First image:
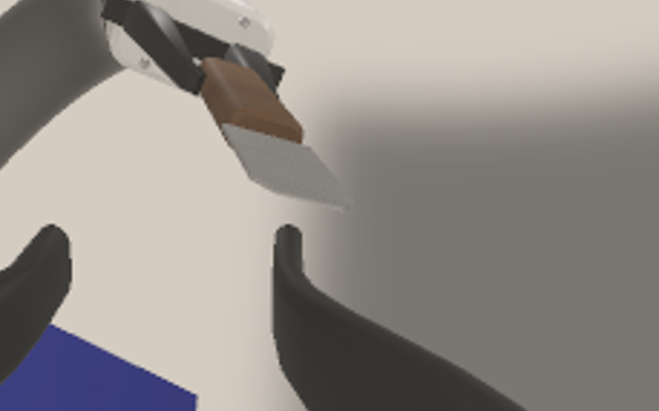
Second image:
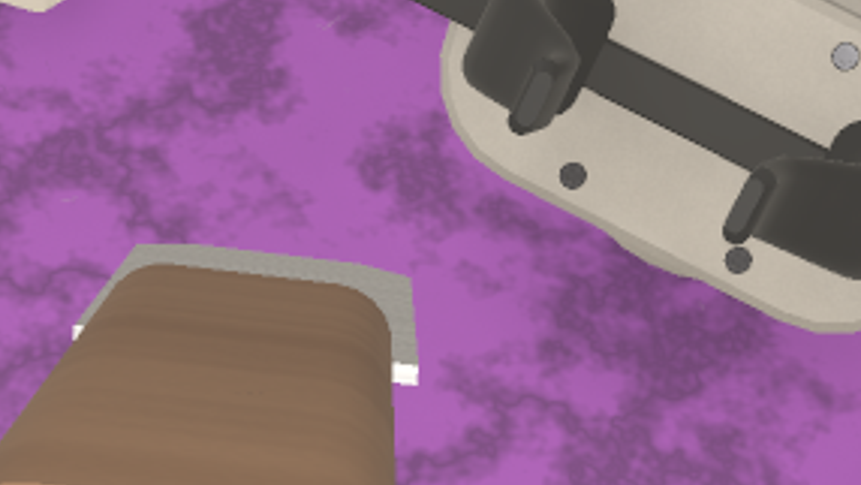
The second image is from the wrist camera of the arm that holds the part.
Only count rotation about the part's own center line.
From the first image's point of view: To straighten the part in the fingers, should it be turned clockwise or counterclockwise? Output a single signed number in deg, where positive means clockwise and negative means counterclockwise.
7

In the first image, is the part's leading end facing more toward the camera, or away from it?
Toward
